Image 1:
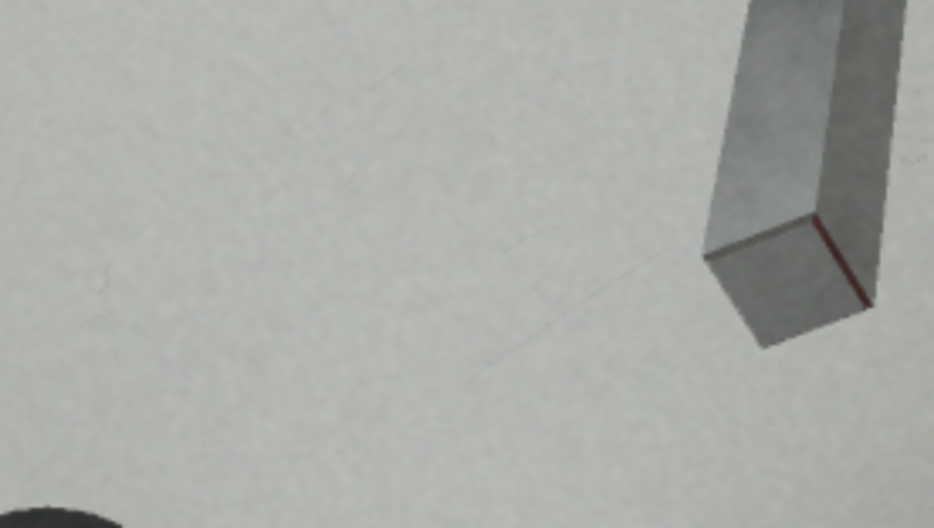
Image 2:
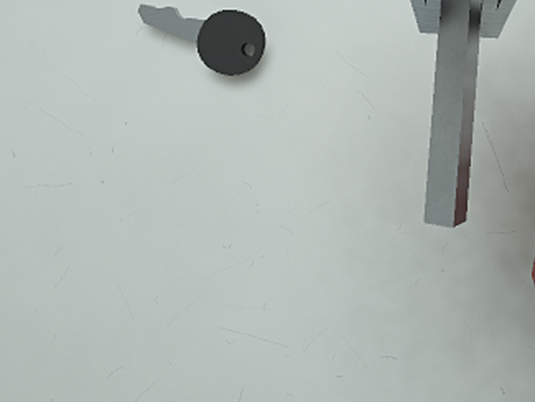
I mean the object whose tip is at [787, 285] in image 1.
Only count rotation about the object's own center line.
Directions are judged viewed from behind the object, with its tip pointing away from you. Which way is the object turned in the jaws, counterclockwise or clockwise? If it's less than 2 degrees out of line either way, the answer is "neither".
Clockwise
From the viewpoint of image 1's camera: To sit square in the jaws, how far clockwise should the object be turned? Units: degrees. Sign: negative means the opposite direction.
24.2
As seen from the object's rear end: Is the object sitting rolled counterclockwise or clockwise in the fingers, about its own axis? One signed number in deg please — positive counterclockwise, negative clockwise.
-24.2
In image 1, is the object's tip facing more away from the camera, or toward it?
Toward
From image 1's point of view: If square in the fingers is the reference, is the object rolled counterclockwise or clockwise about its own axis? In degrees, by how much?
Counterclockwise, 24.2 degrees
